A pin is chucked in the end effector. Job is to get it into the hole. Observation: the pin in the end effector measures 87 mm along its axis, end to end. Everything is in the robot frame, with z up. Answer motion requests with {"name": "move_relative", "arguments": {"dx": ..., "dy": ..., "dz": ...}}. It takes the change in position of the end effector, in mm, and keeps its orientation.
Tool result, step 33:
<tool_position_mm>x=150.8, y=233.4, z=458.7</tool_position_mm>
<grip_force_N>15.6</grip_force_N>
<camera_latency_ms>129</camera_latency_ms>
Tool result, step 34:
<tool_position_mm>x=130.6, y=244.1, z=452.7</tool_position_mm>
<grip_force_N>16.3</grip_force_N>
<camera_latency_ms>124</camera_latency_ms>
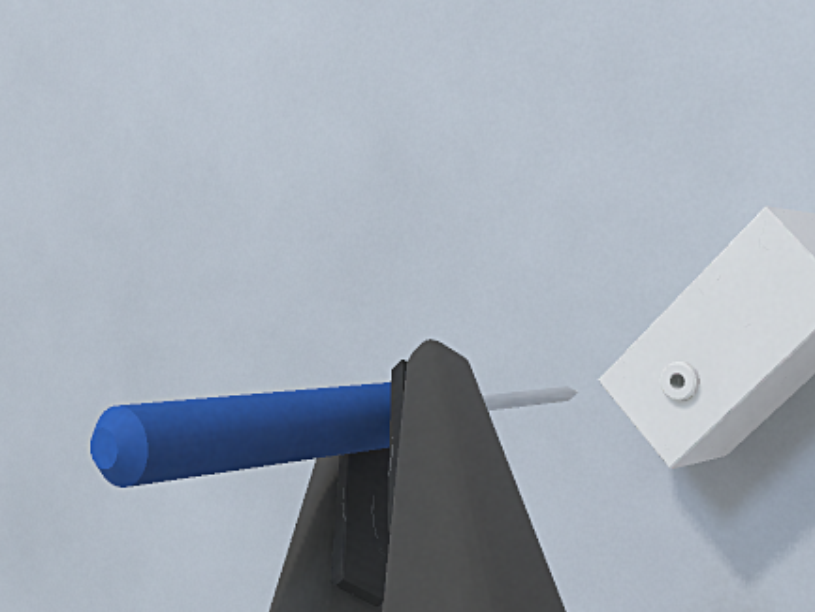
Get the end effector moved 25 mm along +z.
{"name": "move_relative", "arguments": {"dx": 0.0, "dy": 0.0, "dz": 25.0}}
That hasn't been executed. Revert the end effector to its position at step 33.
{"name": "move_relative", "arguments": {"dx": 20.2, "dy": -10.7, "dz": 6.0}}
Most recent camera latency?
124 ms
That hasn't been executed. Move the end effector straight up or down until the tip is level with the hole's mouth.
{"name": "move_relative", "arguments": {"dx": 0.0, "dy": 0.0, "dz": -33.6}}
